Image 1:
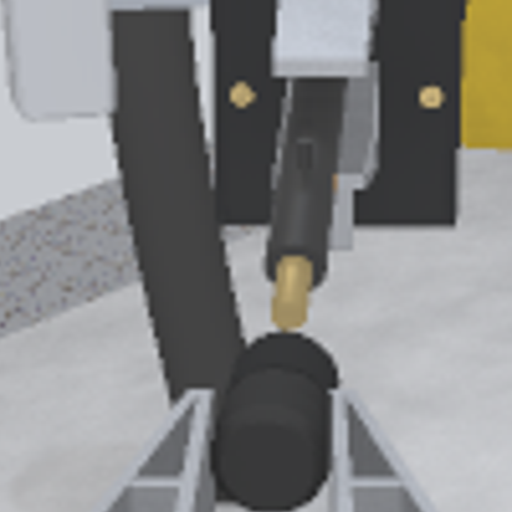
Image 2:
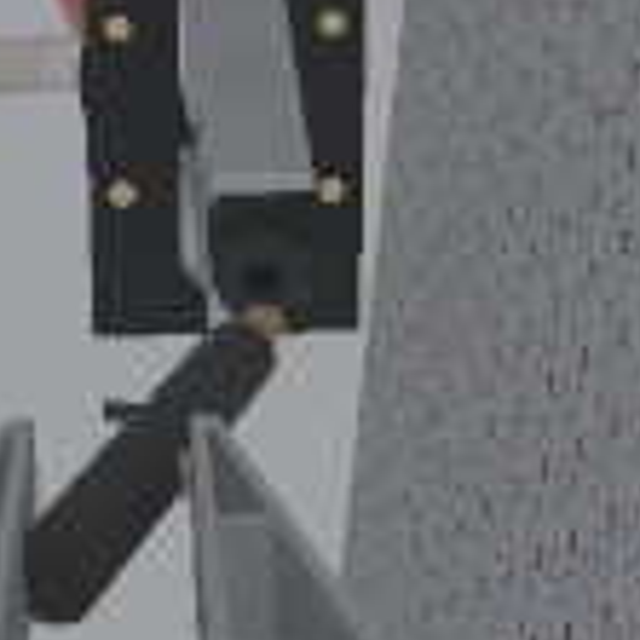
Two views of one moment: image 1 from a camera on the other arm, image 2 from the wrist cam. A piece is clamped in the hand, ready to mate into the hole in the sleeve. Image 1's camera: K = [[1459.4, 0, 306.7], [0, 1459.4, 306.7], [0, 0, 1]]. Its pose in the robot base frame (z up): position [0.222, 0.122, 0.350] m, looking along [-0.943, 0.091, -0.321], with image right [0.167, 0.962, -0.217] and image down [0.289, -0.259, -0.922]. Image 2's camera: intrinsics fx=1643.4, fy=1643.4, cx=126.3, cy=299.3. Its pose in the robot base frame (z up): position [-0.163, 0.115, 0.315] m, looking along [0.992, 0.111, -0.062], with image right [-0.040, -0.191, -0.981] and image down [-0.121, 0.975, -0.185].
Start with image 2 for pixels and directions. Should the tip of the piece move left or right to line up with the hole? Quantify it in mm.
0.9 mm right

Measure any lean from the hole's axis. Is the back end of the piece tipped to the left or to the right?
left
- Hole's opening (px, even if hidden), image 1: (285, 380)
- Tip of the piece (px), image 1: (288, 317)
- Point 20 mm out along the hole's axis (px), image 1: (297, 323)
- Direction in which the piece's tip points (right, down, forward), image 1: [-0.08, 0.66, -0.74]
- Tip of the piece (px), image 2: (265, 323)
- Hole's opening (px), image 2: (263, 278)
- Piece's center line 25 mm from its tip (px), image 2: (195, 406)
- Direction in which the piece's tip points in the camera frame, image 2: [0.38, -0.35, 0.86]
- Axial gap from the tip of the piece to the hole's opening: 19.4 mm
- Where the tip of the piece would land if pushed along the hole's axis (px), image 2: (254, 270)
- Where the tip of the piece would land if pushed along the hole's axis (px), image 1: (276, 371)

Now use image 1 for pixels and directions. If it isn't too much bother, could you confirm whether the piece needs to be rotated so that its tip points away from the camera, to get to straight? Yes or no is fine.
No

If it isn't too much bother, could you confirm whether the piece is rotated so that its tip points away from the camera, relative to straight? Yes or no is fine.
Yes
